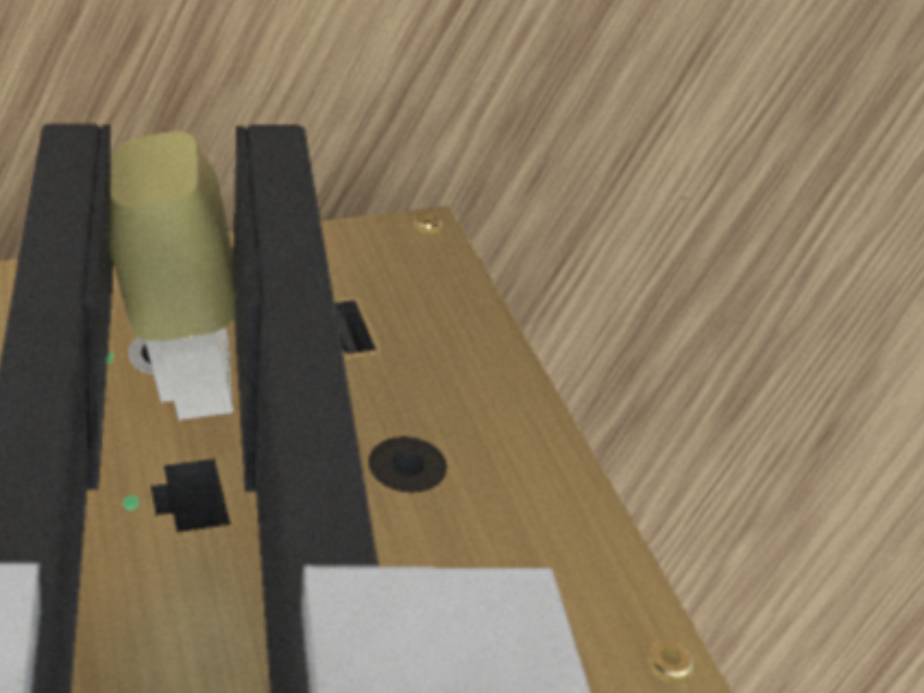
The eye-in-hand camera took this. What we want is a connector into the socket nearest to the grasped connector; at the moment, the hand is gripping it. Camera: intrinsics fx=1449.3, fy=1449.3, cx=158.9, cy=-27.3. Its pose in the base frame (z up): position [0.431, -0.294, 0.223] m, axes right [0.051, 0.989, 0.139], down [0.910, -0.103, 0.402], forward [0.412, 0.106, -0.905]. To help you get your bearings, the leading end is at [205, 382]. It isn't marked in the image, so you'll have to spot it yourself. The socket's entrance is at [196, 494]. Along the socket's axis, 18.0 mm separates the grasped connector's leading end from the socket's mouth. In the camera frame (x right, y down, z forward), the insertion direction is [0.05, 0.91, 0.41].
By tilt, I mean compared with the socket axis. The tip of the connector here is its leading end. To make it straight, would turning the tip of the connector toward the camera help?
Yes

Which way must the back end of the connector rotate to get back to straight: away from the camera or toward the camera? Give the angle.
Away from the camera, 4°

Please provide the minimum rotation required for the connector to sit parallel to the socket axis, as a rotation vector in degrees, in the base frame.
[0, -3, -8]

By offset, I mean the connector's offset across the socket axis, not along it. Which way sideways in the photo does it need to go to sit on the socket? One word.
left

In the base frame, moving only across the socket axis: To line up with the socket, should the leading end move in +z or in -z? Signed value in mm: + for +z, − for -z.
0

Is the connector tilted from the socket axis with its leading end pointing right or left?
Right

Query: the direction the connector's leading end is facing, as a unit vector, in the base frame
[0.99, 0.15, -0.06]

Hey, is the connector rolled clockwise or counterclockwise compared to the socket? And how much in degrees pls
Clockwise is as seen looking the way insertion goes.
9 degrees clockwise
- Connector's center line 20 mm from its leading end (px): [176, 259]
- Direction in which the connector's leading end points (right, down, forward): [0.19, 0.86, 0.48]
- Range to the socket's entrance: 20.0 cm
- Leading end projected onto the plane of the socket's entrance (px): [210, 492]
